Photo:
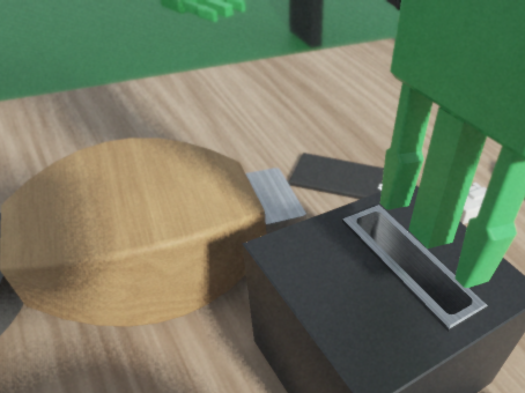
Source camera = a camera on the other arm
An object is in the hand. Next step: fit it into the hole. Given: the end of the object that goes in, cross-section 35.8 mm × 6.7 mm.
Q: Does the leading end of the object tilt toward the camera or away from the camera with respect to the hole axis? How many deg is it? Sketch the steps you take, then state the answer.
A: If it were straight, the object would be seen about 49° from end-on
It's seen about 56° from end-on
Its rear end leans 56 - 49 = 7° away from the camera, so its leading end points toward the camera
Answer: Toward, 7°

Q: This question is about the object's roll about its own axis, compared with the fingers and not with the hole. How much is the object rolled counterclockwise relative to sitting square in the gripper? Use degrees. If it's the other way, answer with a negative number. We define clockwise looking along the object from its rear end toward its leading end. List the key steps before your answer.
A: Across its leading end, its midline runs from [390, 200] to [478, 284]
Square in the fingers, that would run from [382, 201] to [486, 281]
So it's rolled about 8° clockwise
Answer: -8

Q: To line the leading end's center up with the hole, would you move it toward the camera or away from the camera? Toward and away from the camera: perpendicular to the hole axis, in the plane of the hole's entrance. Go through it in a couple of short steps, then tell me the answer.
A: Leading end at [429, 237], hole at [410, 258]
Gap along the axis ≈ 12.8 mm
Pushed straight in, it lands at [417, 277]
Its miss has a component of 16.3 px toward the camera
Scale that way ≈ 2.92 px/mm
Offset = 16.3 / 2.92 = 5.6 mm
Answer: Away

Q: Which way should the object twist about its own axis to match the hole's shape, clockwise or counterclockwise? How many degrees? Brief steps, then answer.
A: Across its leading end, its midline runs from [390, 200] to [478, 284]
Matched to the hole, that would run from [383, 201] to [485, 281]
So it's rolled about 7° clockwise
Answer: Counterclockwise, 7°

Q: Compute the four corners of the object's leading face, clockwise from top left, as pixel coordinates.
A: [378, 202], [402, 197], [490, 280], [464, 288]

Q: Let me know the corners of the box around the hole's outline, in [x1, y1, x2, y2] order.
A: [353, 210, 475, 317]

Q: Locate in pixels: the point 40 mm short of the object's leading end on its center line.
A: [487, 35]

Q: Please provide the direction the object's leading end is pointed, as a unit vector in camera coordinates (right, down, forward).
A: [-0.12, 0.75, 0.65]

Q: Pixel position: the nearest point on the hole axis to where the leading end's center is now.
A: [421, 218]

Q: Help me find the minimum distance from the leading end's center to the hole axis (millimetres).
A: 6.3 mm
